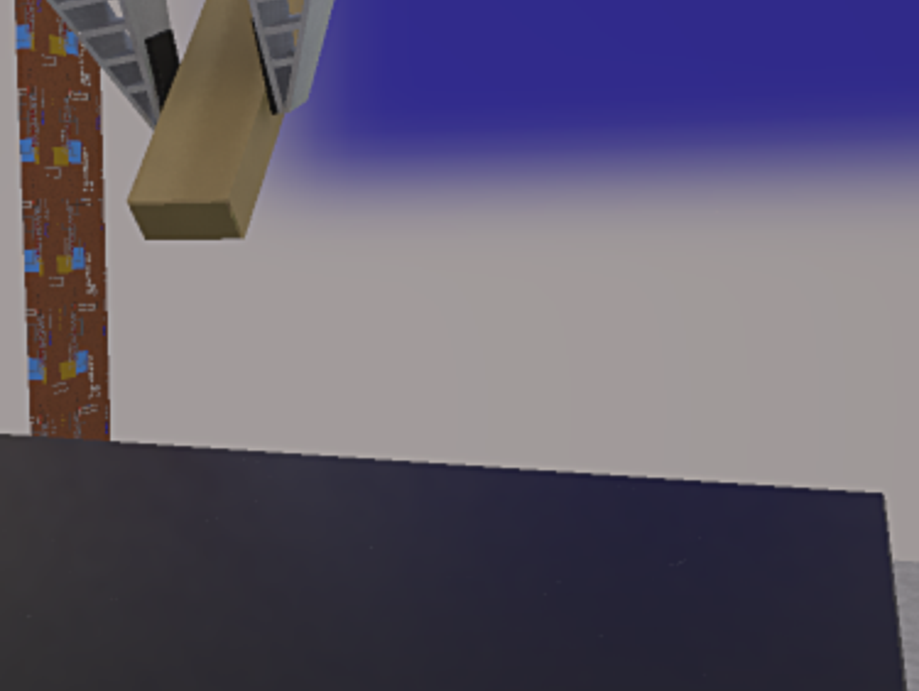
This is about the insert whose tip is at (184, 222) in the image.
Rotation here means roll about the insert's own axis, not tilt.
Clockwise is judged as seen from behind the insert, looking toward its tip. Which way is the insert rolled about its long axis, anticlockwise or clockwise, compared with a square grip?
Anticlockwise
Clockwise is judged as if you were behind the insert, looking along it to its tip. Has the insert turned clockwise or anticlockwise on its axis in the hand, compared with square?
Anticlockwise
